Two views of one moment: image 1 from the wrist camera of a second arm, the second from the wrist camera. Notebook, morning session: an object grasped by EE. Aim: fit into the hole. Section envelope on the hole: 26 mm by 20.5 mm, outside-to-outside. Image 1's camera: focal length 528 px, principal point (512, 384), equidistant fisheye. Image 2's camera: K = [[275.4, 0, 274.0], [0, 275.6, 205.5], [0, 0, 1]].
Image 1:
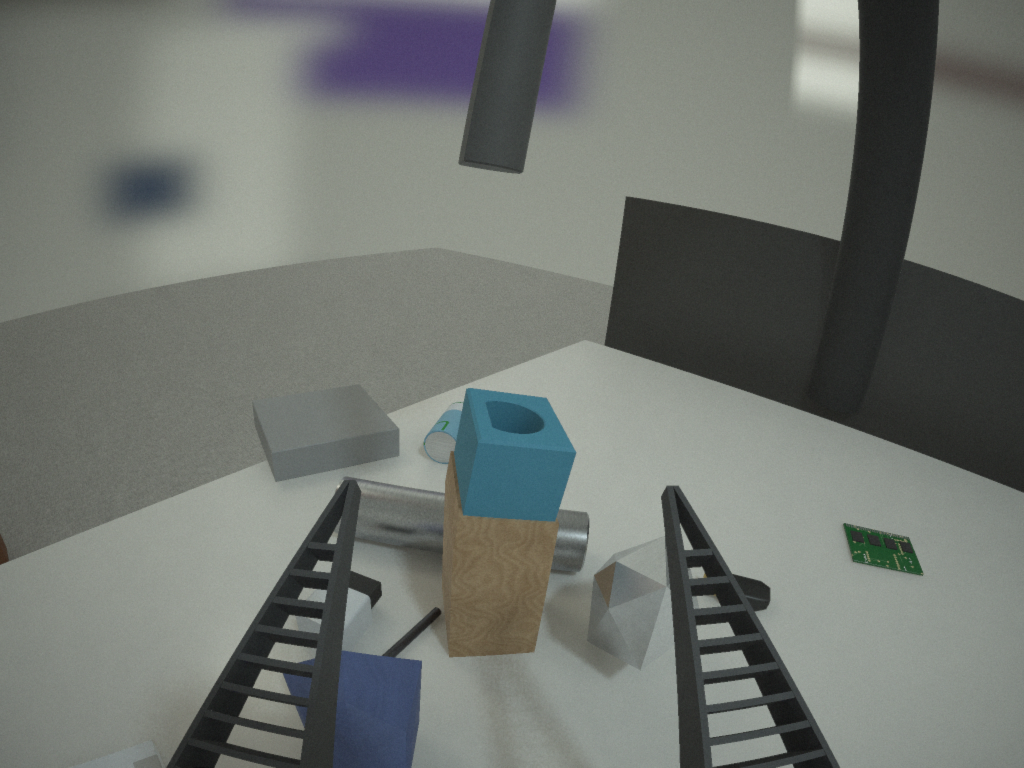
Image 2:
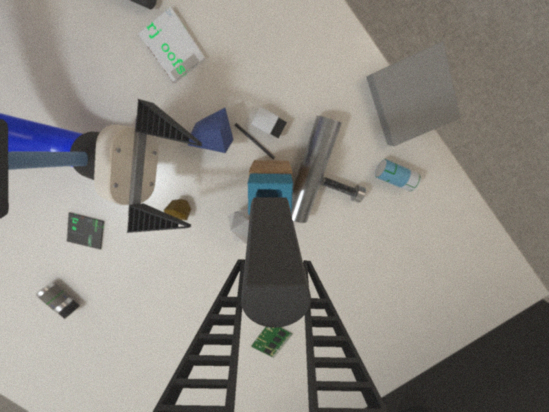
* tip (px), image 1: (483, 166)
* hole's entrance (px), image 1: (509, 415)
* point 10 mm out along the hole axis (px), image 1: (515, 390)
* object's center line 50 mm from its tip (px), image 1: (511, 21)
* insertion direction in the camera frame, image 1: [-0.21, 0.91, 0.36]
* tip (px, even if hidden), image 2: (270, 207)
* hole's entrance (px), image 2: (269, 196)
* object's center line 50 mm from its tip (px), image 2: (272, 247)
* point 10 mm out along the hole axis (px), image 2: (268, 200)
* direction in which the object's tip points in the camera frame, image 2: [-0.04, -0.38, 0.92]
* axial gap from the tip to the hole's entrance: 82.8 mm
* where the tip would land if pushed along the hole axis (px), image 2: (271, 170)
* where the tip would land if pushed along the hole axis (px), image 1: (437, 405)

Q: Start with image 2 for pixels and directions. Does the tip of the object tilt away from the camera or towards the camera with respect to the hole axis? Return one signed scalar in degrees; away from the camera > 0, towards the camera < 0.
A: +1

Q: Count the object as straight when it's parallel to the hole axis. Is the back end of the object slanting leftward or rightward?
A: It slants rightward.

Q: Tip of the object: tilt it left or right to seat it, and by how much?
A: Right by 2°

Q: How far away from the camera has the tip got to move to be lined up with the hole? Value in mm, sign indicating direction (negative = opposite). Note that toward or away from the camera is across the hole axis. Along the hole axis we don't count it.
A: +26.1

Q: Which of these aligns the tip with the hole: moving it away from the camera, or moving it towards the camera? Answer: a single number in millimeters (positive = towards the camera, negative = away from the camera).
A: -26.1
